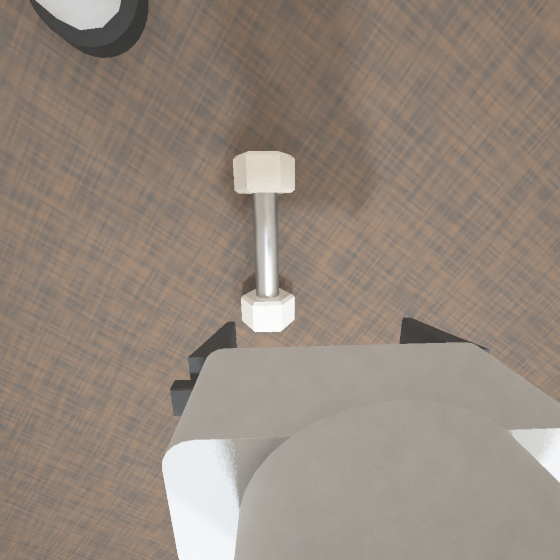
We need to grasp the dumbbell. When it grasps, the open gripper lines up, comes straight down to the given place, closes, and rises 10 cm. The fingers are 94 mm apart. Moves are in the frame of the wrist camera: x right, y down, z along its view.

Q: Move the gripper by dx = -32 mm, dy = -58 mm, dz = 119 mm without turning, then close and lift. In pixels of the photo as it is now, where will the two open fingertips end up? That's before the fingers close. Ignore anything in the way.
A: (224, 253) and (316, 251)

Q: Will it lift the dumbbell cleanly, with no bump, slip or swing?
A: Yes

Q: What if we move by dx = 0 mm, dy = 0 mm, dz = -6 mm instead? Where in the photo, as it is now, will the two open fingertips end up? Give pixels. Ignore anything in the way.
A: (234, 336) and (406, 332)

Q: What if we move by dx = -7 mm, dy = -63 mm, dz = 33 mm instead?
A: (234, 233) and (369, 231)

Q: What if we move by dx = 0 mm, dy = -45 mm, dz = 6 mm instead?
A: (237, 255) and (396, 252)

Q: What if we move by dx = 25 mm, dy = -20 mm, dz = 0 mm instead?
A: (280, 299) and (444, 296)
